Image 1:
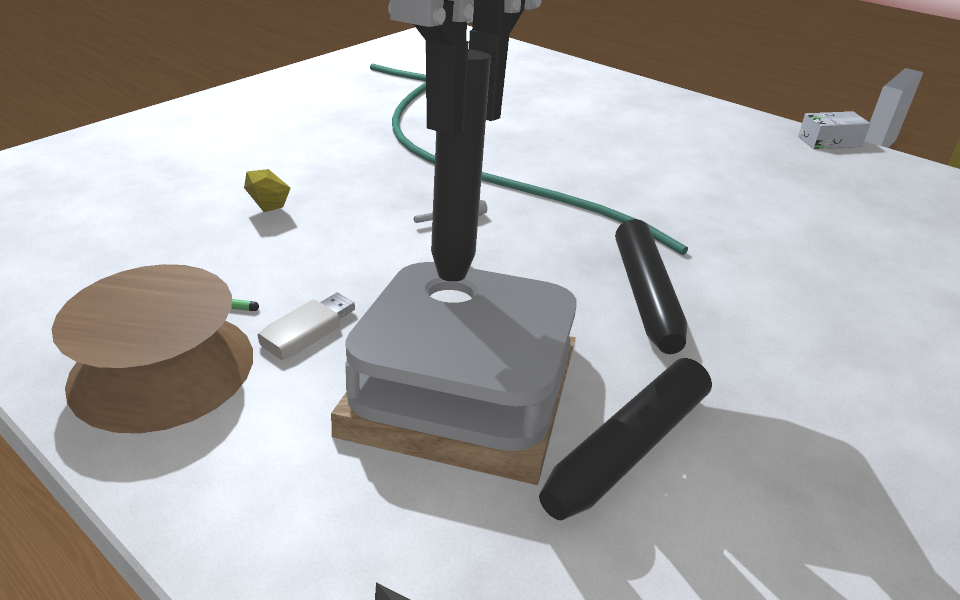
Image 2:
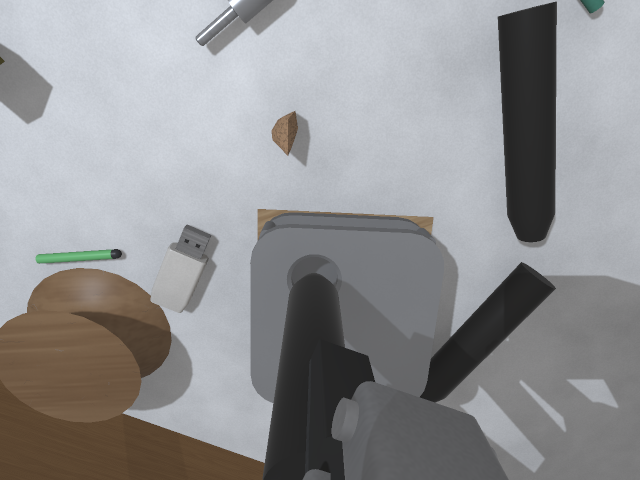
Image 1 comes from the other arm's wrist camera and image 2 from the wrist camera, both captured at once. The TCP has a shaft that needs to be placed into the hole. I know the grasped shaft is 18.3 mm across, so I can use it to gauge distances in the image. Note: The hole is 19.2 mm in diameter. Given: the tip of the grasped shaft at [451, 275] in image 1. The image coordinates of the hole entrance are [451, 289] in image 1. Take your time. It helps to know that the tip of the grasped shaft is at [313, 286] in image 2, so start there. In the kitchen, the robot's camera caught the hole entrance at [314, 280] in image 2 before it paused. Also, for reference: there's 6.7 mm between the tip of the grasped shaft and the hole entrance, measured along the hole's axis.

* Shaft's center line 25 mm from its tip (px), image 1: [455, 219]
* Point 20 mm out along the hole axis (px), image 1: [453, 246]
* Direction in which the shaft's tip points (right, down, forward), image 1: [-0.07, 0.86, 0.50]
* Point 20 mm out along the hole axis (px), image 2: [313, 302]
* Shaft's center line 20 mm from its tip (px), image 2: [313, 310]
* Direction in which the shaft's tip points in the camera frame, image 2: [-0.01, -0.30, 0.95]
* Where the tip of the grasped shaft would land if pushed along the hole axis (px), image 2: [314, 279]
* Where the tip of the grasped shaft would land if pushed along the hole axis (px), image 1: [451, 289]

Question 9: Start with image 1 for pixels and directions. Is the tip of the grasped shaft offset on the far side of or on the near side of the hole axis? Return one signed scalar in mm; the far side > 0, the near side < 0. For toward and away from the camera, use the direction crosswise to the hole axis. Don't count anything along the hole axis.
0.2

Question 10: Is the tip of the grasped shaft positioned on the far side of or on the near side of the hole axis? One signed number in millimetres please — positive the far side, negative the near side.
0.2
